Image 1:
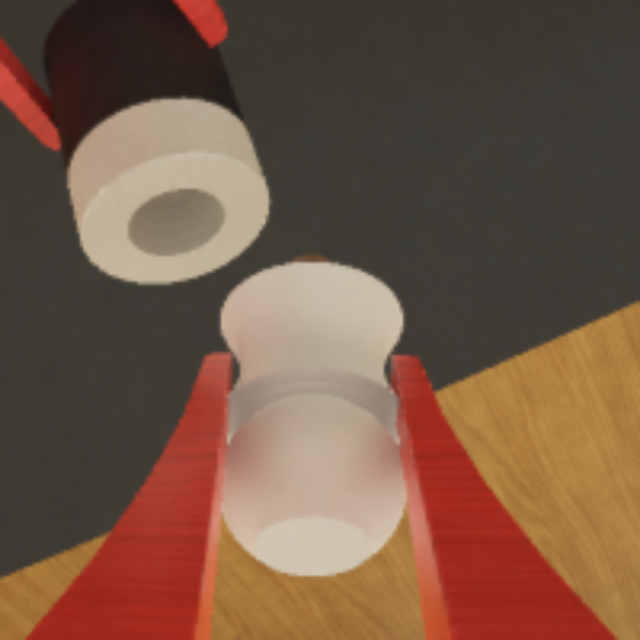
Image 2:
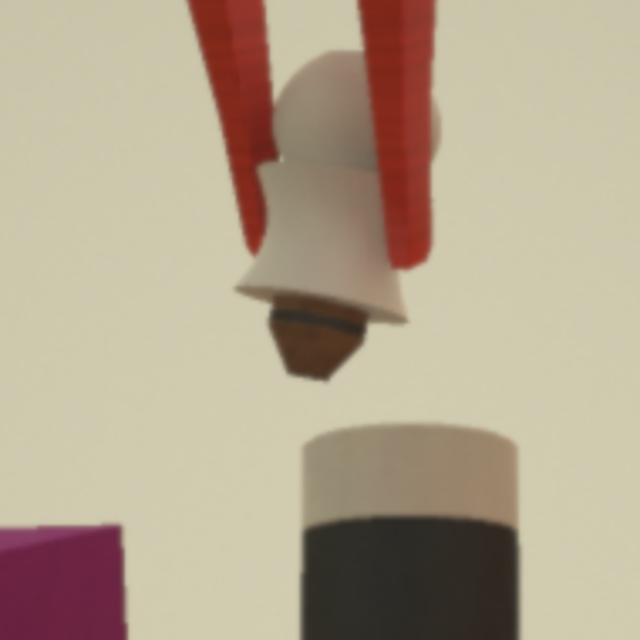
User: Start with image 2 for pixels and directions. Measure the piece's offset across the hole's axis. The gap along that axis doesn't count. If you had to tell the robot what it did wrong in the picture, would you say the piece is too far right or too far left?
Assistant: I'd say it's too far left.
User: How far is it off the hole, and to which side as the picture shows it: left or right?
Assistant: 12.4 mm to the left
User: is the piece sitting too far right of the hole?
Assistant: no
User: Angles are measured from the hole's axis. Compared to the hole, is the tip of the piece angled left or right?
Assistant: Left.
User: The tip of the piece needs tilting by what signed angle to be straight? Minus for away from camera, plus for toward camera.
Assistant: +11.9°
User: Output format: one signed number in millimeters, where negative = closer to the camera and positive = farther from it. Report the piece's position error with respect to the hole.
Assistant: 8.8
